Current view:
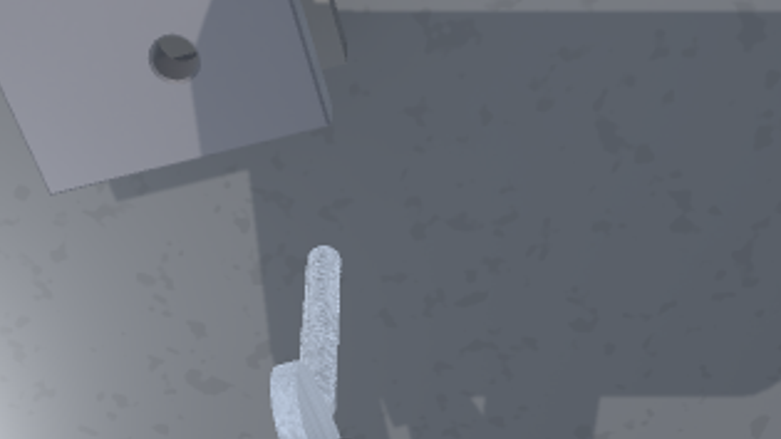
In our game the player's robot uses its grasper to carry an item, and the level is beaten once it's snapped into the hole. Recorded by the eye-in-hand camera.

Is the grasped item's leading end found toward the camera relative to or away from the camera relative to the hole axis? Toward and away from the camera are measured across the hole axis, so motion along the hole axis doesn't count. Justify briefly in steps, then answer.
Tip at (324, 259), hole at (174, 59)
Gap along the axis ≈ 4.4 mm
Pushed straight in, it lands at (325, 240)
Its miss has a component of 152.2 px away from the camera
Scale that way ≈ 7.99 px/mm
Offset = 152.2 / 7.99 = 19.0 mm
Answer: Away
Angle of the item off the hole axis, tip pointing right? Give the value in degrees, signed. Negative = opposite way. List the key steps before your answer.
Tip at (324, 259)
30 mm back along its center line: (315, 416)
If it were straight, that would be at (316, 418)
The difference has a component of 2.2 px left
At about 10.18 px/mm, that's 2.2 / 10.18 = 0.2 mm
Its tail end leans asin(0.2 / 30) = 0° that way
Answer: 0
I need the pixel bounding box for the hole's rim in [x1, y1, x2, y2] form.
[151, 37, 197, 81]
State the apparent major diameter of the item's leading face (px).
33 px
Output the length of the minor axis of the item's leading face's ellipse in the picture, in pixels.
28 px
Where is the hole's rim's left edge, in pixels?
(151, 55)
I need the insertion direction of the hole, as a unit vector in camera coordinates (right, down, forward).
[0.00, -0.62, 0.78]
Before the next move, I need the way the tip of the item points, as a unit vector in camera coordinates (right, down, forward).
[0.00, -0.61, 0.79]
